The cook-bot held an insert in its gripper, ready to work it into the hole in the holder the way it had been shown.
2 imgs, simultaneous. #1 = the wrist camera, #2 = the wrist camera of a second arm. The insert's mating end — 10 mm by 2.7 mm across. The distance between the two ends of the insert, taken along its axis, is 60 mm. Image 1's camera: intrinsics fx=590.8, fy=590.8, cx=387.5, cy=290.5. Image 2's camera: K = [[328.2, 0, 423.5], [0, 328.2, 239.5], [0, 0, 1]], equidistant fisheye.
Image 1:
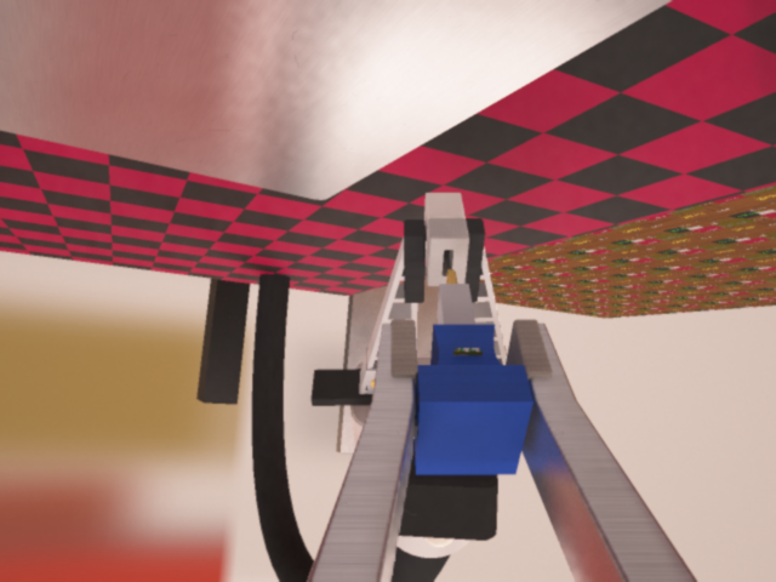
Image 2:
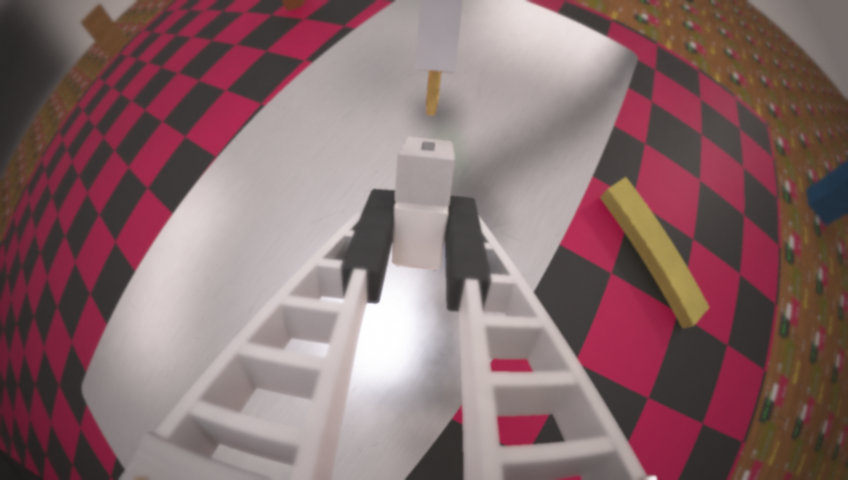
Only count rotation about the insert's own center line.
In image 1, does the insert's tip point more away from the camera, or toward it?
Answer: Away
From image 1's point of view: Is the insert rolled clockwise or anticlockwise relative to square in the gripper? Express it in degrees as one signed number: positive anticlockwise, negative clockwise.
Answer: 0
